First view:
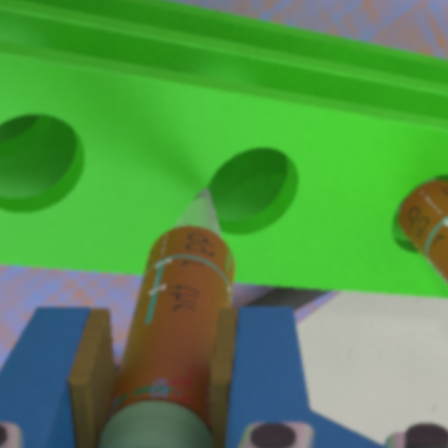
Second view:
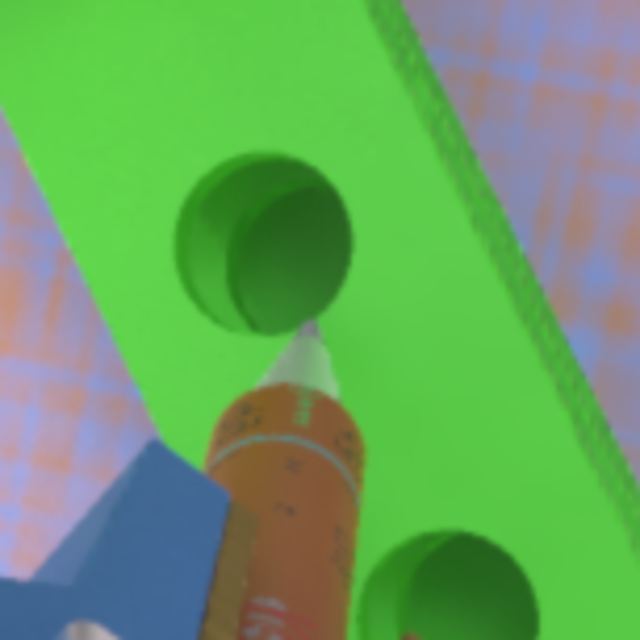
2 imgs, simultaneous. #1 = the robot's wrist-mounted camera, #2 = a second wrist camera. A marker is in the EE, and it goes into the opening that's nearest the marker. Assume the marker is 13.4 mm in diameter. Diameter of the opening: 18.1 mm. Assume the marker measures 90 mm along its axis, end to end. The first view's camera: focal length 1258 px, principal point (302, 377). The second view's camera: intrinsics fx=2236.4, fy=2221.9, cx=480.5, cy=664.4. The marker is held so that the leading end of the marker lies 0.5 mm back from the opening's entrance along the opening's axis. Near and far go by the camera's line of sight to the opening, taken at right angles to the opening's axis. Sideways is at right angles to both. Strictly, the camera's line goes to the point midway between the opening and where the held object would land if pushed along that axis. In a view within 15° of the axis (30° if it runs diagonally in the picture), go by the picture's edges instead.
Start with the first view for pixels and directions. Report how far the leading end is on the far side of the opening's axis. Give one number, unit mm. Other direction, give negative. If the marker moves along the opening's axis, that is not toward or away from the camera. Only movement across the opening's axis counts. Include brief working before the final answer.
The first view: leading end at (204, 192), opening at (252, 192)
The second view: leading end at (311, 326), opening at (262, 244)
Let g be the gap along the axis, d the offset away from the first view's camera, and s the offset to the right in the first view
s ≈ -6.7 mm
In the first view it looks -4.9 mm out along the axis: 0.65 g + 0.76 d + 0.02 s = -4.9
In the second view it looks 5.2 mm across the axis (down is positive): -0.98 d + 0.2 s = 5.2
Solving: g = 0.5 mm, d = -6.7 mm
=> -6.7
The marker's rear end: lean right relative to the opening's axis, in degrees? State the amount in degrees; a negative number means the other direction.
-15
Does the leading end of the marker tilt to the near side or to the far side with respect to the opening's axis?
Far side
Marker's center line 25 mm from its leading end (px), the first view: (193, 251)
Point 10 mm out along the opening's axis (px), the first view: (274, 223)
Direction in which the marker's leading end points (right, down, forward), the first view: [0.00, -0.50, 0.87]
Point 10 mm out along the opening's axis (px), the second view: (233, 231)
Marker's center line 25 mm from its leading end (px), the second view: (292, 429)
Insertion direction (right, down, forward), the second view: [0.17, -0.06, 0.98]
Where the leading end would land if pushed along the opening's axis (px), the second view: (312, 326)
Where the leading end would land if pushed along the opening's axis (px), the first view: (203, 190)
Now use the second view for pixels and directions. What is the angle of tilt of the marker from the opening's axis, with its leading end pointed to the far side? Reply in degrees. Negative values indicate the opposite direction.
+20
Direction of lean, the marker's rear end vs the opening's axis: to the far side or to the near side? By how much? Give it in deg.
20° to the near side
